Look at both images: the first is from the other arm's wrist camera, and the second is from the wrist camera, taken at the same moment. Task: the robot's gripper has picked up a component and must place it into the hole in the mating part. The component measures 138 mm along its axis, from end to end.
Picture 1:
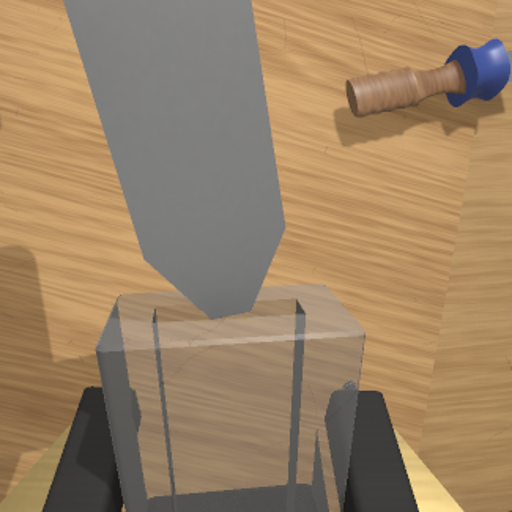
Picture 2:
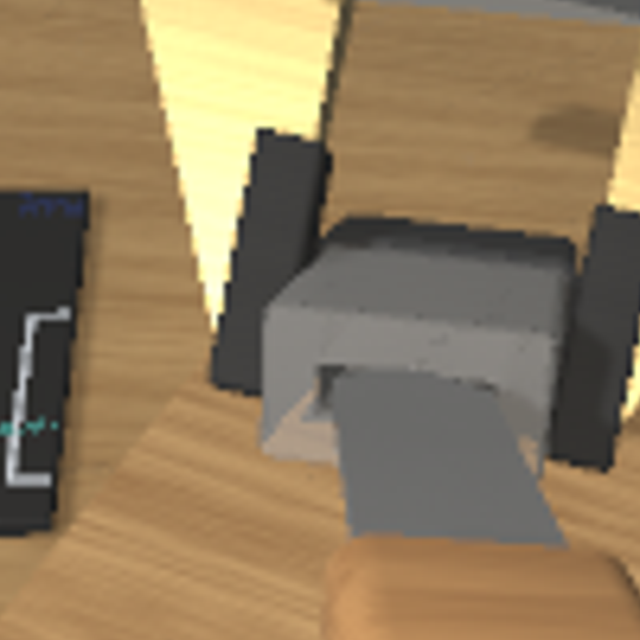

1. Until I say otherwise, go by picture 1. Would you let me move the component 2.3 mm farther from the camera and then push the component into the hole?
No. Tilt the component's tail end 10.5 degrees right, pivoting on its tip. Then make that move, and push it straight in.
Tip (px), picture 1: [231, 313]
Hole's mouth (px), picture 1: [228, 310]
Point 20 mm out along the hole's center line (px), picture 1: [222, 108]
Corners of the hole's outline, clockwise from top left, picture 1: [155, 306], [296, 298], [306, 313], [151, 322]
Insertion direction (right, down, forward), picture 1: [0.02, 0.91, 0.42]
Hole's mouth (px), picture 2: [405, 397]
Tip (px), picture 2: [405, 374]
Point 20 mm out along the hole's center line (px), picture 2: [378, 452]
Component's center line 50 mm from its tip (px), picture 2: [461, 552]
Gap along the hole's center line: 0.5 mm
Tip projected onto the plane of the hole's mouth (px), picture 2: [406, 372]
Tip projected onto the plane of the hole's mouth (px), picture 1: [231, 318]
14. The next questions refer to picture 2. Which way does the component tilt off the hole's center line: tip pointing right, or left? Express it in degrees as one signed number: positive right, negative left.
-10.4
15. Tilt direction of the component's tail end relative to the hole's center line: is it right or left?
Right
